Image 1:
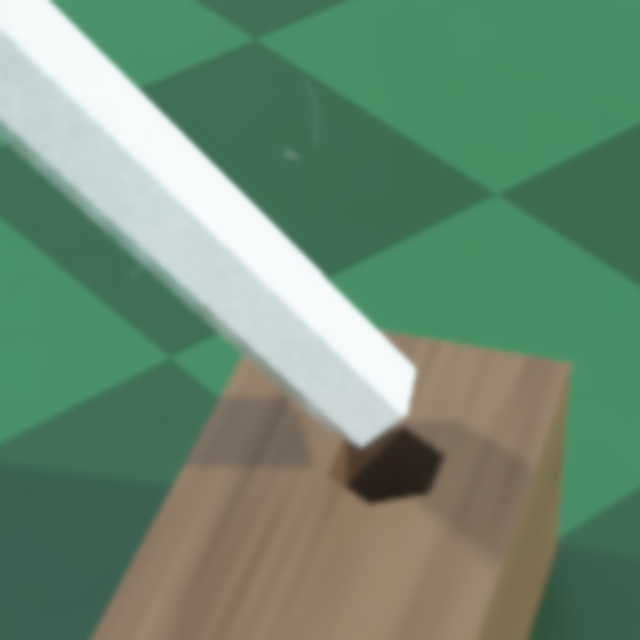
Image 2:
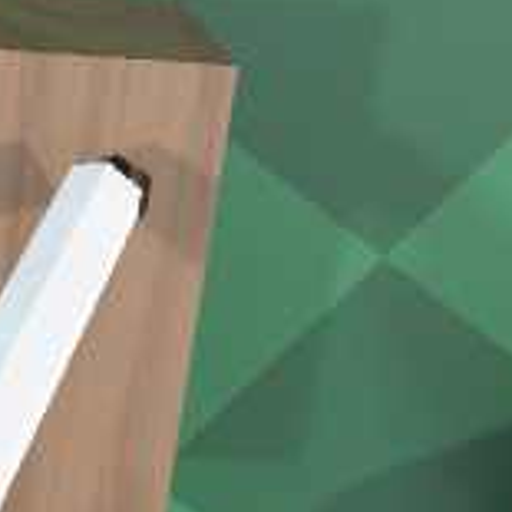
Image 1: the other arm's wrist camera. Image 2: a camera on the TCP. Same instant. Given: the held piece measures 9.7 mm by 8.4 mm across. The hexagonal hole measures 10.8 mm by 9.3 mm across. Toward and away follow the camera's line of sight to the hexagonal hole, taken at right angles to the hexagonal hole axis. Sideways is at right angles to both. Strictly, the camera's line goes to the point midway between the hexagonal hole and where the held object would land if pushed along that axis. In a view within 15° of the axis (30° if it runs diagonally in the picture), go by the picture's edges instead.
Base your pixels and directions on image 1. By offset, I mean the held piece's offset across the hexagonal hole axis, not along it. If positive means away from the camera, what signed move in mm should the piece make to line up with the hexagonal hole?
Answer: -3.3 mm
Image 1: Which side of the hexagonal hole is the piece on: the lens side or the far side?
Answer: the far side
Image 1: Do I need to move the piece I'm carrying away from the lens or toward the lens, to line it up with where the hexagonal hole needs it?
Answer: I need to move it toward the lens.
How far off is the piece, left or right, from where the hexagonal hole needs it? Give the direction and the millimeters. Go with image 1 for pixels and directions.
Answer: 1.2 mm left
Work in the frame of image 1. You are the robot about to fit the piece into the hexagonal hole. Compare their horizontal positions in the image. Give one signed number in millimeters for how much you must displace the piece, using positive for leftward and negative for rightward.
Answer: -1.2 mm
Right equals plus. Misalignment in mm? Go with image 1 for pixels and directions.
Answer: -1.2 mm
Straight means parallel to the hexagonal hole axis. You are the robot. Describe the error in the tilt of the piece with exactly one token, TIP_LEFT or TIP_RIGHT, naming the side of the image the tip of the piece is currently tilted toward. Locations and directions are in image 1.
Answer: TIP_RIGHT
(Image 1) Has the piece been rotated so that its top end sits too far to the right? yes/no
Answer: no
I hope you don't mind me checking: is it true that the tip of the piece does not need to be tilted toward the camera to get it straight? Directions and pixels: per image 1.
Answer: No
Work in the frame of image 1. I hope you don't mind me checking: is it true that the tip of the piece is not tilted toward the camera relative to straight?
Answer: Yes
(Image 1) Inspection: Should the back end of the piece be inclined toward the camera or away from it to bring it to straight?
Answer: The back end should be inclined 12° away from the camera.
